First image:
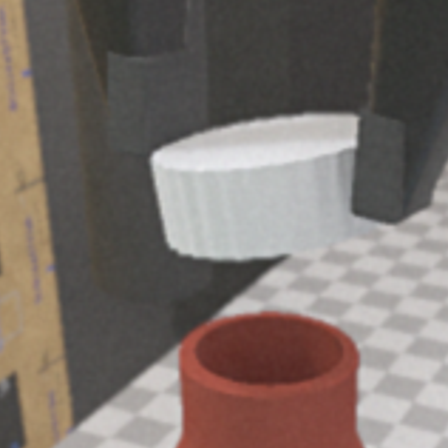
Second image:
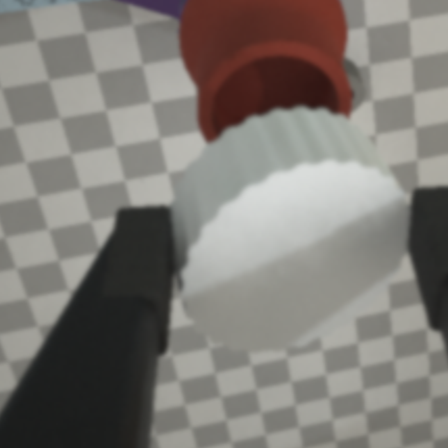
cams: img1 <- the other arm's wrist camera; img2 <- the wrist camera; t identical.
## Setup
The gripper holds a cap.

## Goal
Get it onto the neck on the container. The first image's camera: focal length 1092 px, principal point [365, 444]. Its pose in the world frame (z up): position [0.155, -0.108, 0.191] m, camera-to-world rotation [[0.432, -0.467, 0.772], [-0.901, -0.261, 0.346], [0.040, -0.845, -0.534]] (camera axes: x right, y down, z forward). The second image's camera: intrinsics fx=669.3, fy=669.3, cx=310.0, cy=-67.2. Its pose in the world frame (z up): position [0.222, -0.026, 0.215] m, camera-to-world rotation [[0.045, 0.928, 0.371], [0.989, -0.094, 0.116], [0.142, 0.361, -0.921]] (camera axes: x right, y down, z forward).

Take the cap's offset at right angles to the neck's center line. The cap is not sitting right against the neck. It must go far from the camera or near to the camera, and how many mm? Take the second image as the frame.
Near to the camera, by 1.0 mm.
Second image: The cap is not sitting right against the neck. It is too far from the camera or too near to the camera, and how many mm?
Too far from the camera, by 1.0 mm.
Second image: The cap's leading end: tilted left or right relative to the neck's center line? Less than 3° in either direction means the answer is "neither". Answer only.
Left
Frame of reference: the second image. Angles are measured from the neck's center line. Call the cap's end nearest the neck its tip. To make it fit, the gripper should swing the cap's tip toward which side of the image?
Right
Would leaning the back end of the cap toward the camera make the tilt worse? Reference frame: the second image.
No
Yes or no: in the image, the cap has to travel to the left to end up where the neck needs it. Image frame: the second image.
No
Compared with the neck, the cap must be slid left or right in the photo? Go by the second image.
Right
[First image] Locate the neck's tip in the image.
[269, 349]
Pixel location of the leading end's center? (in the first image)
[281, 222]
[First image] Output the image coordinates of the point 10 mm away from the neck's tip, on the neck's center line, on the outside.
[269, 298]
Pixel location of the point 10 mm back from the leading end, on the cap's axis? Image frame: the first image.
[272, 162]
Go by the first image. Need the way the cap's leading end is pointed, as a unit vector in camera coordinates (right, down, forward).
[0.12, 0.89, 0.44]
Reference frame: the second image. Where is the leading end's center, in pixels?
[278, 200]
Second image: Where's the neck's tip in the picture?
[276, 111]
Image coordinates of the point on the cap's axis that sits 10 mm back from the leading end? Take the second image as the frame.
[295, 243]
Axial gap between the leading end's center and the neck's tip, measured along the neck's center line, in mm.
23.8 mm
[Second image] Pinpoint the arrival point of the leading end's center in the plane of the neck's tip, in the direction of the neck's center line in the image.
[267, 116]
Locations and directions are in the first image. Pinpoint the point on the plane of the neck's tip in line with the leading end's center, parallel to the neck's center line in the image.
[281, 349]
